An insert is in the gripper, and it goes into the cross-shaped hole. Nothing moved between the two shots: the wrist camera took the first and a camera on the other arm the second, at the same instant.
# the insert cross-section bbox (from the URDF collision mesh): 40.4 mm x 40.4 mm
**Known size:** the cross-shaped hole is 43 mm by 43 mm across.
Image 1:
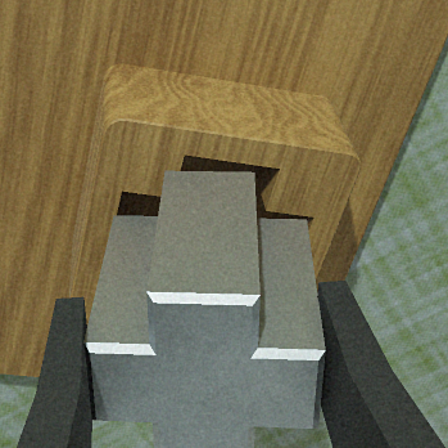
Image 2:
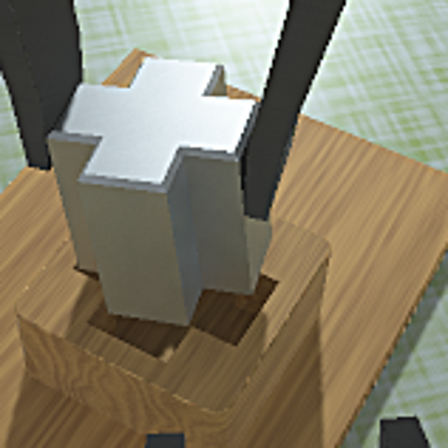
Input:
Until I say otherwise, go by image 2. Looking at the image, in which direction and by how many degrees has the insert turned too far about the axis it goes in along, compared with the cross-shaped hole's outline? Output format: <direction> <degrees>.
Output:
counterclockwise 13

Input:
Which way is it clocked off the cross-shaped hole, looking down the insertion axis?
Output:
Counterclockwise

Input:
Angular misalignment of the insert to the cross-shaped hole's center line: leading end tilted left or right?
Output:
right

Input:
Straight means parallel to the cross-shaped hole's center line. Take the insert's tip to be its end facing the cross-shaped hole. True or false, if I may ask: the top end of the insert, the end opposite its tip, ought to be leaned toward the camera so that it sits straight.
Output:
True

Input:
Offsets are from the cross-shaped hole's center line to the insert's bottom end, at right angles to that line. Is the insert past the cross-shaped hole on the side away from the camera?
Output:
Yes

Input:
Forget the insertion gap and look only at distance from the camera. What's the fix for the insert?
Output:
Move it toward the camera.

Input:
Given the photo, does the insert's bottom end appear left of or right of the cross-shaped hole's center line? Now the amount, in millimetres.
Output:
0.2 mm right
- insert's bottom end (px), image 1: (209, 249)
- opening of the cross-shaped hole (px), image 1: (208, 242)
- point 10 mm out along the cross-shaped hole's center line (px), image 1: (213, 271)
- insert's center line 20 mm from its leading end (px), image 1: (206, 310)
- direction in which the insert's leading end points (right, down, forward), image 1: [0.07, -0.47, 0.88]
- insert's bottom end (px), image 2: (176, 256)
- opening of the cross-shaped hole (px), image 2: (175, 275)
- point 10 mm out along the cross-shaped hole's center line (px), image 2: (175, 247)
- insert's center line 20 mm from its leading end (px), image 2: (165, 191)
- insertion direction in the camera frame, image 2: [-0.04, 0.65, 0.76]
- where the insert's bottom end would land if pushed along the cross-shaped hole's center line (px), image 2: (176, 269)
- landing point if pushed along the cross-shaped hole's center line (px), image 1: (207, 235)

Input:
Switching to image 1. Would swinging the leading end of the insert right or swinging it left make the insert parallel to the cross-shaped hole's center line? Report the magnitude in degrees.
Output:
7° left
